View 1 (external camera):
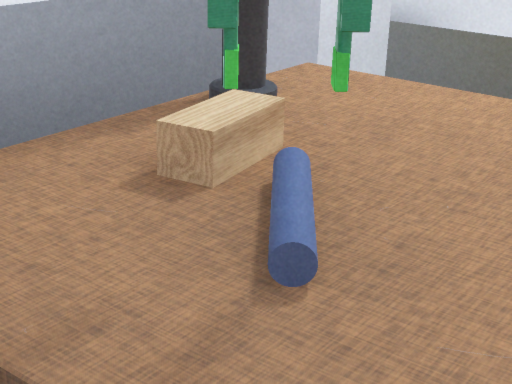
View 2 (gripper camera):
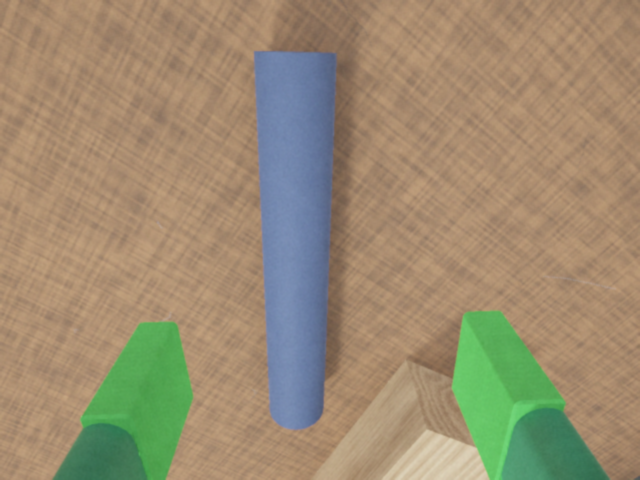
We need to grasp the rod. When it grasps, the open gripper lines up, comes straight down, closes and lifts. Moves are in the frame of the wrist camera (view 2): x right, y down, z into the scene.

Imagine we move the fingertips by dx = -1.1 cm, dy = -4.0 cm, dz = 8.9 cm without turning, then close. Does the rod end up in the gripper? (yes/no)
no
